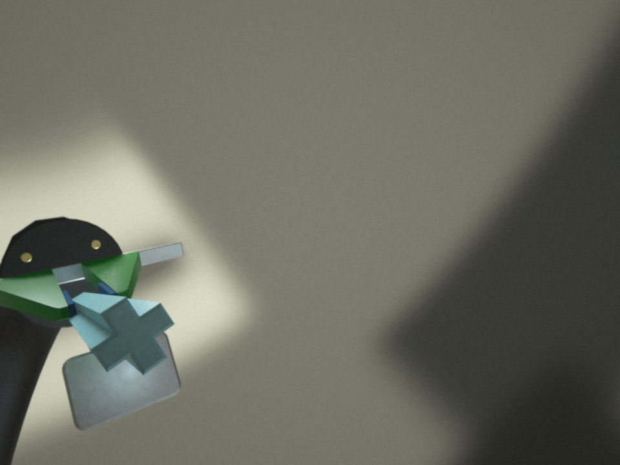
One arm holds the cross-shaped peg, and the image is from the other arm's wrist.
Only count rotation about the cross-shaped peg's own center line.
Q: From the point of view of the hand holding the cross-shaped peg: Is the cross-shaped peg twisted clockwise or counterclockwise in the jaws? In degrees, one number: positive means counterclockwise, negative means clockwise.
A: -20
